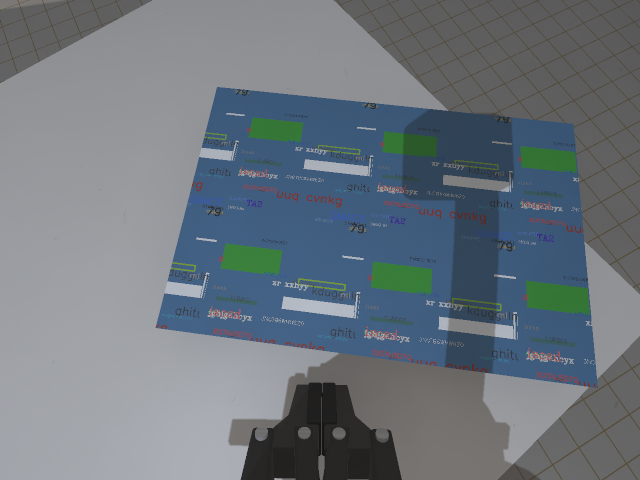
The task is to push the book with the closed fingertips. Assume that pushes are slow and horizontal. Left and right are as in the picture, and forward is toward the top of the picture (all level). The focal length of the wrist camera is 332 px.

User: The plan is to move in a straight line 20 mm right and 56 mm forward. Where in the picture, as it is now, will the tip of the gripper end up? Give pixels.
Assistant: [363, 271]

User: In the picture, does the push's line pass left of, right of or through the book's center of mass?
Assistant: Through it

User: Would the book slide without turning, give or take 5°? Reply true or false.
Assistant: true
